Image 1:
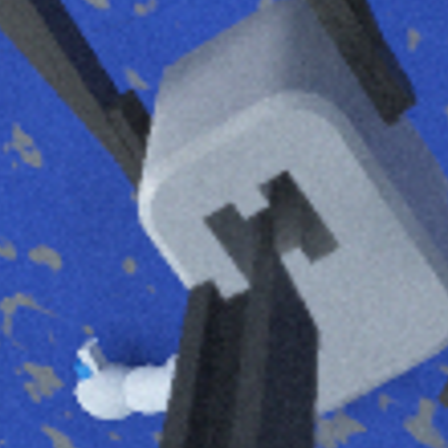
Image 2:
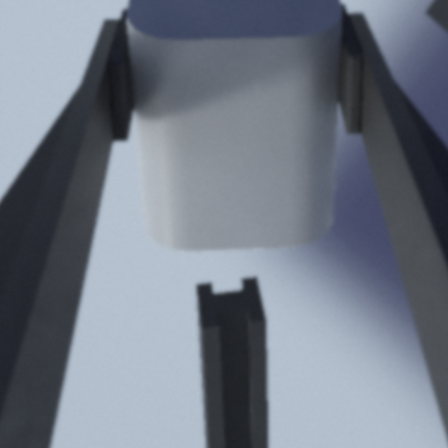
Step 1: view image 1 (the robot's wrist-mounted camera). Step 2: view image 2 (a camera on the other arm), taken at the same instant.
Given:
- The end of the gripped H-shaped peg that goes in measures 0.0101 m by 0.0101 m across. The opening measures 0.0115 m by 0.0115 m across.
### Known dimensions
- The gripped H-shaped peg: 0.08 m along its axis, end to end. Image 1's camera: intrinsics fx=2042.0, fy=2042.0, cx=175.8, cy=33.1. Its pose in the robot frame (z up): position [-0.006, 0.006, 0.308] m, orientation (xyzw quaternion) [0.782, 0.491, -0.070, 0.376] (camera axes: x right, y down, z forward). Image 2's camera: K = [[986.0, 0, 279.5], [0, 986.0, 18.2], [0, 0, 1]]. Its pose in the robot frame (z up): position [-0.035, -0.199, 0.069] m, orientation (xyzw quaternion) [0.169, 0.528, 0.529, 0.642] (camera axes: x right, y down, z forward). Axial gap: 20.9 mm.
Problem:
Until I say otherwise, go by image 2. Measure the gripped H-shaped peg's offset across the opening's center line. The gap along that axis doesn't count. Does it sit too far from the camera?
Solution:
No.

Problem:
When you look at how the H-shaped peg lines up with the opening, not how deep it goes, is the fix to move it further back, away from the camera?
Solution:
Yes
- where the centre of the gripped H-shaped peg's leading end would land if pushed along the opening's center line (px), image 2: [227, 199]

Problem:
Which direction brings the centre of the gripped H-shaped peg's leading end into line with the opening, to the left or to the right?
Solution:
right

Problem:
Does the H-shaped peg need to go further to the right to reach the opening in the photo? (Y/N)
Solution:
Y
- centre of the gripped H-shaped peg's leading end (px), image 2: [230, 301]

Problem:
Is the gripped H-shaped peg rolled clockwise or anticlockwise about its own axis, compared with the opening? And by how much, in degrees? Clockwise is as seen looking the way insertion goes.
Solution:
clockwise, 6 degrees

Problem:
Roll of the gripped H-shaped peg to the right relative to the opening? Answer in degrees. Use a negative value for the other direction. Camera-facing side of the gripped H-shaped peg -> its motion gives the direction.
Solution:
6
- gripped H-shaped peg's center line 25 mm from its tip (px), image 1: [241, 419]
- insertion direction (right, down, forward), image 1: [0.06, -0.33, 0.94]
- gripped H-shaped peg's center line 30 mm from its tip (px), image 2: [235, 434]
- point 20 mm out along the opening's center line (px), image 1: [269, 314]
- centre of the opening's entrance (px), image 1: [271, 233]
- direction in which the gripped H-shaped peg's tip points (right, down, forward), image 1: [0.08, -0.28, 0.96]
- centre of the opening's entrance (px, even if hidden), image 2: [231, 192]
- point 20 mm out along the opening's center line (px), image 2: [234, 289]
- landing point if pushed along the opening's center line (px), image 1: [258, 224]

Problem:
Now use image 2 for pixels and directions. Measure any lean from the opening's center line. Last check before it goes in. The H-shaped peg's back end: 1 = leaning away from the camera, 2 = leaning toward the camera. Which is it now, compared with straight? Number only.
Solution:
2
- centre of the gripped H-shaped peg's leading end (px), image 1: [254, 309]

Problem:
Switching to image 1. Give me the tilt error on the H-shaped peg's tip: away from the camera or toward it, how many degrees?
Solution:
Away from the camera, 3°

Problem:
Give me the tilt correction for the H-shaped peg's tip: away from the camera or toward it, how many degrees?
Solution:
Toward the camera, 3°
